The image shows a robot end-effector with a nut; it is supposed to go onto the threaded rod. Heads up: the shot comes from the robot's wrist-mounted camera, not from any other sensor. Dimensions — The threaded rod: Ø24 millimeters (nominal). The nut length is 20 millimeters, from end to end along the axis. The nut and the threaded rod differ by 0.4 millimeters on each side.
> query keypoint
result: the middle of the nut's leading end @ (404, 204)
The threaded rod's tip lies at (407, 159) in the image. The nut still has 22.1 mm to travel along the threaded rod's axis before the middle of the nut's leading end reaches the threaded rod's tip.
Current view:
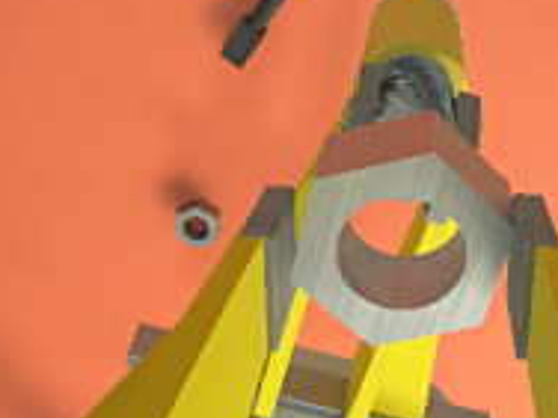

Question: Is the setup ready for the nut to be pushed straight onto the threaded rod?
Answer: Yes. It's lined up and straight, so guide it straight on.
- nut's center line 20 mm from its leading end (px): (401, 254)
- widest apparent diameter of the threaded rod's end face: 95 px
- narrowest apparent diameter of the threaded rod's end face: 85 px
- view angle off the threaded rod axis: 25 degrees
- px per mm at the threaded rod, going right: 4.4
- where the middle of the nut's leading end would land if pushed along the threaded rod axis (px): (407, 159)
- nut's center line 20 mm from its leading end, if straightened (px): (401, 254)
